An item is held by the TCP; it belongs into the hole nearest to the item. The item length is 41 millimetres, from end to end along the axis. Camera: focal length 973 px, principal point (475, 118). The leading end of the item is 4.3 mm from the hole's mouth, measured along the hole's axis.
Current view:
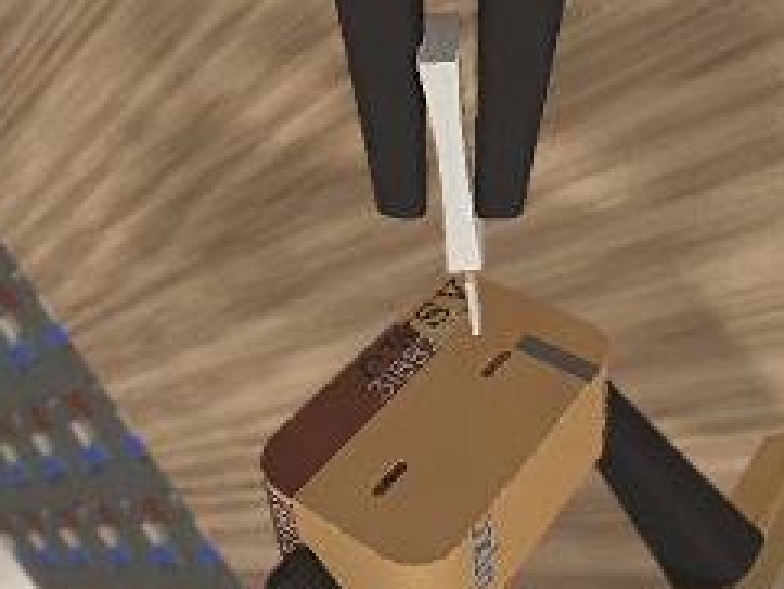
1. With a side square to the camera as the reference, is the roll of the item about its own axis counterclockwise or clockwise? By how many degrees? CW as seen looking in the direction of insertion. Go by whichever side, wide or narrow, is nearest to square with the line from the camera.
Hard to tell from this view: somewhere between 14° clockwise and 15° counterclockwise. A closer look or another angle would help.
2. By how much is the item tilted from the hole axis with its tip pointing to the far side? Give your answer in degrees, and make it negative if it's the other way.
3
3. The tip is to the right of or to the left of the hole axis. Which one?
left
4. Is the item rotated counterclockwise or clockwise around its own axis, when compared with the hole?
counterclockwise
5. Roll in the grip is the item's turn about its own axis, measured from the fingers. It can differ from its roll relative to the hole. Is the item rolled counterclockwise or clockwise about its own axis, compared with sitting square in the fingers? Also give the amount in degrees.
Unclear from this view: somewhere between 5° clockwise and 24° counterclockwise. A closer look or another angle would help.
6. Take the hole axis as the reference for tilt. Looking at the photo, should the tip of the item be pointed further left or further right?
It should be pointed further left.
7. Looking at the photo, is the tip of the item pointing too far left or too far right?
It's pointing too far right.
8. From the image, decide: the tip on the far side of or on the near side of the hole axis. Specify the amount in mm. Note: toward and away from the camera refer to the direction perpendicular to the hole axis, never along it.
far side, 2.9 mm
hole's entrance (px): (495, 363)
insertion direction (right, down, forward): [0.04, 0.86, 0.51]
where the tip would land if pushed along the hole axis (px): (477, 347)
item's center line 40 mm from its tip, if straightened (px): (460, 34)
